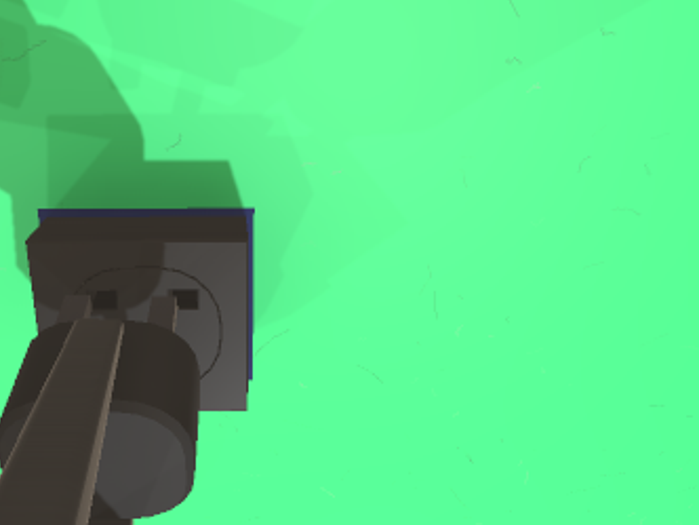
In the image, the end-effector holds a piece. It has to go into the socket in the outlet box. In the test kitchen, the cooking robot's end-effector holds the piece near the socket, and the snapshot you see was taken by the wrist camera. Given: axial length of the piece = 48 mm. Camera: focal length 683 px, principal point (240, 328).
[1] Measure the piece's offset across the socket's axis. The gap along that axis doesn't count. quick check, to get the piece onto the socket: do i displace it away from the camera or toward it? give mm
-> away from the camera, 2.6 mm

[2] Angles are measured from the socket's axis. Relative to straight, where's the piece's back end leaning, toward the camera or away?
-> It's leaning away from the camera.

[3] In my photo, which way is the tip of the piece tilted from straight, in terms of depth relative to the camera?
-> Toward the camera

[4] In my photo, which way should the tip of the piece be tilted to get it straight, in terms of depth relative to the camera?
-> Away from the camera

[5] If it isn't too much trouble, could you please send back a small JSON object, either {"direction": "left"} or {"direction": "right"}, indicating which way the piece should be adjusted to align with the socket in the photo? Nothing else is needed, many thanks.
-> {"direction": "right"}

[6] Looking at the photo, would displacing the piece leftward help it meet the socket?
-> No

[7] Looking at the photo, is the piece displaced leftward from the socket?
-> Yes
